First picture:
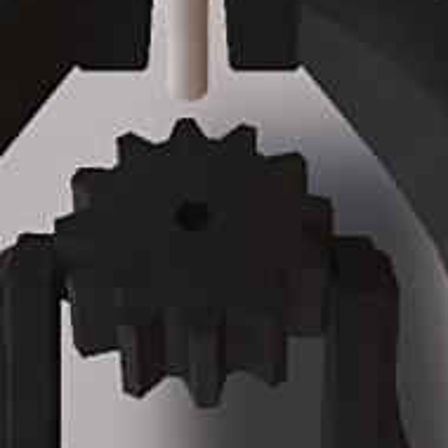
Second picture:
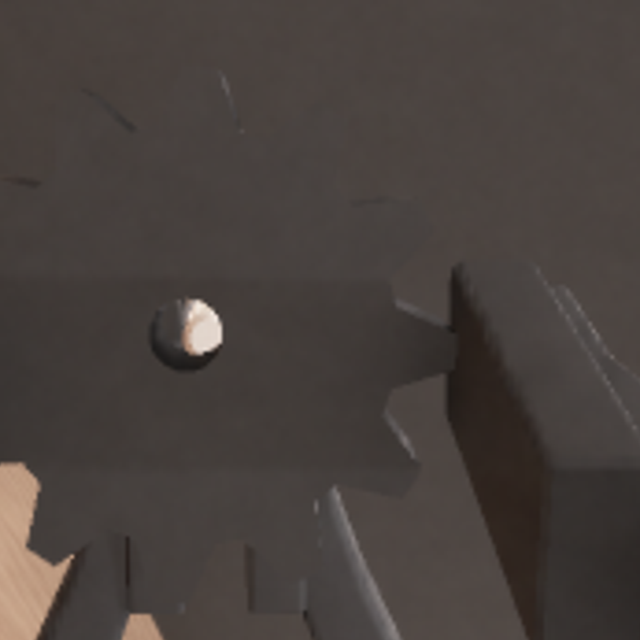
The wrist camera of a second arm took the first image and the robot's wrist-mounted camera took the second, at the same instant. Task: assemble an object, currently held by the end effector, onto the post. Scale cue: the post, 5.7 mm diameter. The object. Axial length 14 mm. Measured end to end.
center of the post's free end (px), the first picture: (188, 91)
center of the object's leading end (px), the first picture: (193, 215)
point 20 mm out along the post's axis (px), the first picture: (188, 194)
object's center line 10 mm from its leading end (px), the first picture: (195, 262)
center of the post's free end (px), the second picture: (209, 338)
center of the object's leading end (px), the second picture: (195, 319)
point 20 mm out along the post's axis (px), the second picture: (206, 354)
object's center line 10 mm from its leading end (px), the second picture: (188, 330)
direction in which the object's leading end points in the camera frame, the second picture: [0.07, 0.00, 1.00]
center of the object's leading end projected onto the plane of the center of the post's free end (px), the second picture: (201, 301)
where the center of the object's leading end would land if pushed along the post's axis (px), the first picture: (194, 73)
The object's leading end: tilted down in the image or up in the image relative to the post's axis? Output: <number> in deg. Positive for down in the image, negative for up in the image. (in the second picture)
-1.2
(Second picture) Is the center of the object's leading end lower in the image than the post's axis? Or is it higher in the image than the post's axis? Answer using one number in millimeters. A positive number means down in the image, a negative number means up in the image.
-3.9
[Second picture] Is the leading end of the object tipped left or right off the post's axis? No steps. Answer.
right
